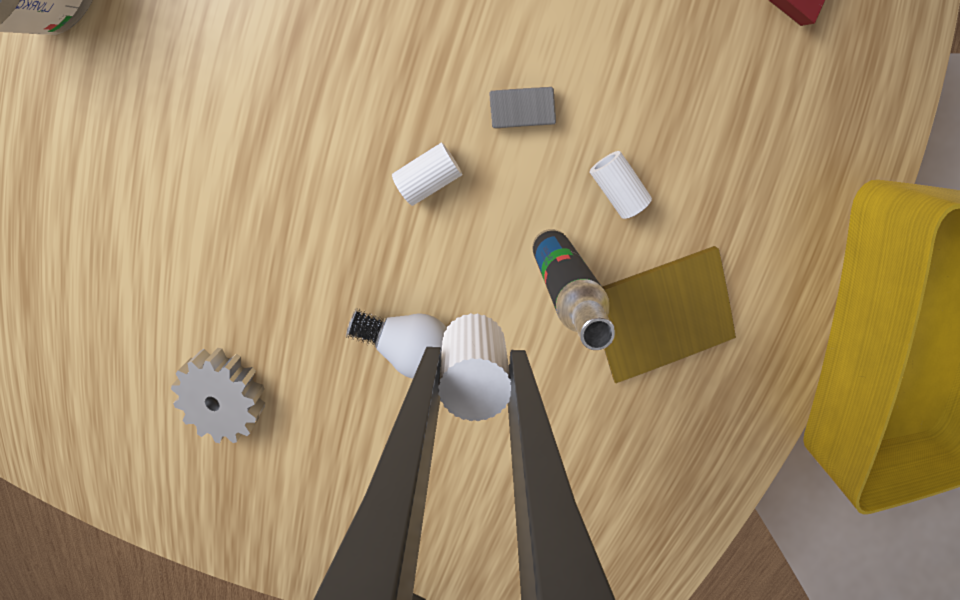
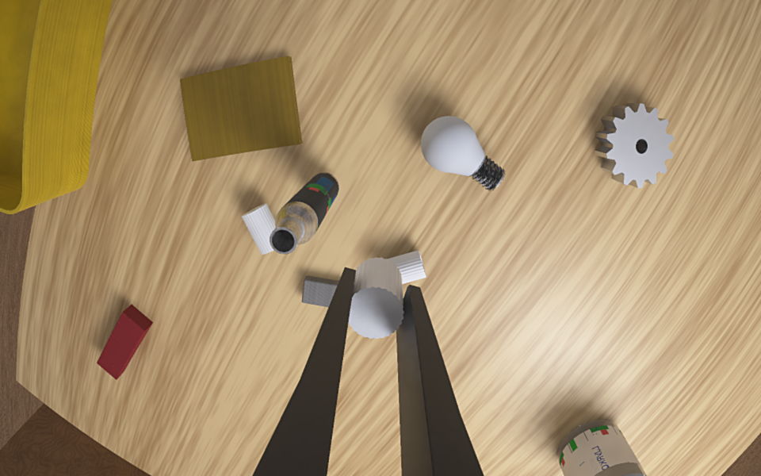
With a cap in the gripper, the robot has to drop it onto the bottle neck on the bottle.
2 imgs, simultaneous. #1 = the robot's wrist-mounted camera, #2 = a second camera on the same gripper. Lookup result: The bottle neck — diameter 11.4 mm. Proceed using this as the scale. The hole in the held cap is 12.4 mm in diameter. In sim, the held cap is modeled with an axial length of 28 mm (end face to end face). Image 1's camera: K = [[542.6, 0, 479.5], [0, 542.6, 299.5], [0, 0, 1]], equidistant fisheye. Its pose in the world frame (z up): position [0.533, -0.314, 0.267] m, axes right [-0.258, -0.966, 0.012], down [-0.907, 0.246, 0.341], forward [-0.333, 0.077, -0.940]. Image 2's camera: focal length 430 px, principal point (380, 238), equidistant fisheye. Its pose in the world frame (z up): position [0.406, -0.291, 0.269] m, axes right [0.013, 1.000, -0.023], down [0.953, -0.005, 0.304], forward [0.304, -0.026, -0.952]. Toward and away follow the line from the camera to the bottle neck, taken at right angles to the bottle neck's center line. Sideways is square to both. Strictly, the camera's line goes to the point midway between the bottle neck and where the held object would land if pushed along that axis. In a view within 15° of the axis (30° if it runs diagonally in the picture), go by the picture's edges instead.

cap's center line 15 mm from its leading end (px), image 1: (474, 366)
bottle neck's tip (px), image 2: (283, 241)
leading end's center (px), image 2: (377, 280)
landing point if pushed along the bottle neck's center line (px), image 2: (378, 270)
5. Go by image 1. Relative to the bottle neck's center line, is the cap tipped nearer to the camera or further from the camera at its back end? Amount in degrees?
1 degree further
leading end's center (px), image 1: (473, 342)
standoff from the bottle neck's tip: 10.0 mm
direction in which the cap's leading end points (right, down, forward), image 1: [-0.02, -0.36, 0.93]
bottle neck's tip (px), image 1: (597, 334)
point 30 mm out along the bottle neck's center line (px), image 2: (262, 269)
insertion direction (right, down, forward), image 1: [-0.01, -0.34, 0.94]
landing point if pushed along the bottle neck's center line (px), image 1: (473, 329)
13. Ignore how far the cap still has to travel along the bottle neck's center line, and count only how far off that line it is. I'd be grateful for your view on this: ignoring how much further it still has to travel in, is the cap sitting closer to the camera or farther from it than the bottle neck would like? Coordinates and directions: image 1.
closer
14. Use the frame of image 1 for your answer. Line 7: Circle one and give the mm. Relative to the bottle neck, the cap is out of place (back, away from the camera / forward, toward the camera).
Forward, toward the camera, 13.3 mm
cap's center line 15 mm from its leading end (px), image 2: (376, 296)
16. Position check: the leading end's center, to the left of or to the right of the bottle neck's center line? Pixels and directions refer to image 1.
left
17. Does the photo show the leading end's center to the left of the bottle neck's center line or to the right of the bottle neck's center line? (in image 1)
left
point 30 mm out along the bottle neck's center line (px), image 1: (620, 378)
